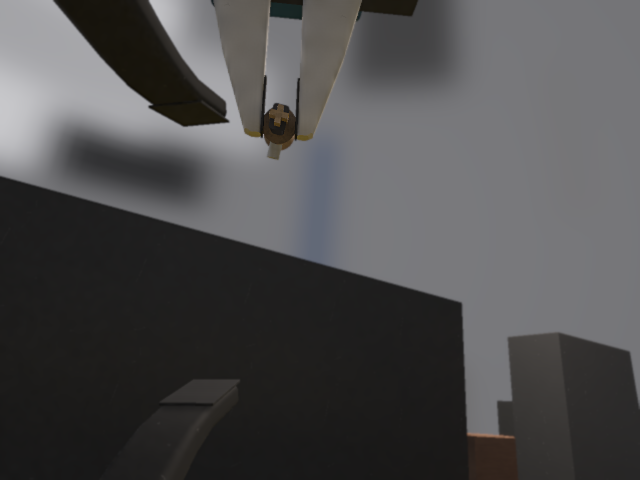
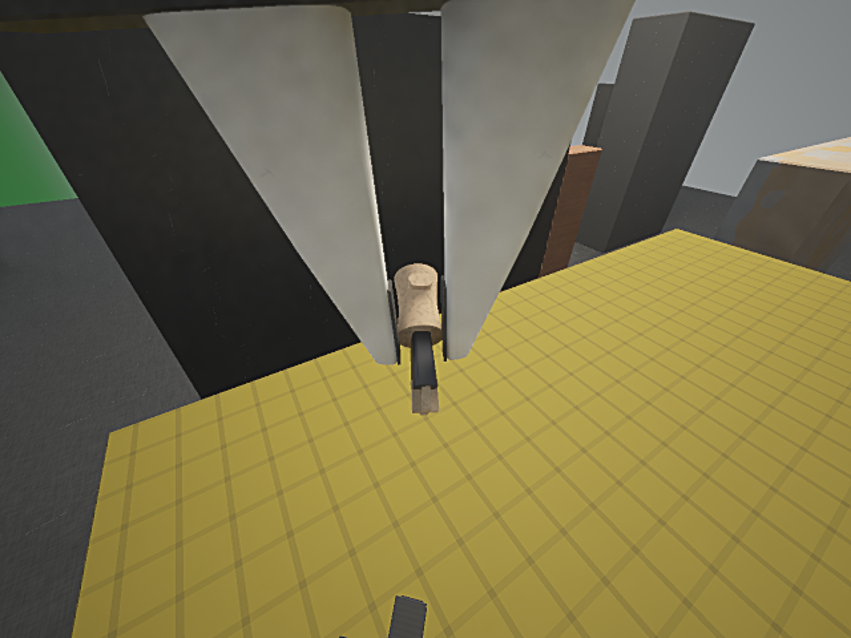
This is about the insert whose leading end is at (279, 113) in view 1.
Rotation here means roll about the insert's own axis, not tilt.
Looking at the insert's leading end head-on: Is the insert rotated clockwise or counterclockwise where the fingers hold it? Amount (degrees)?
Clockwise, 10°

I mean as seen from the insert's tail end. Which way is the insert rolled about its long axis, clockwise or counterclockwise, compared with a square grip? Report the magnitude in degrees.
Counterclockwise, 10°
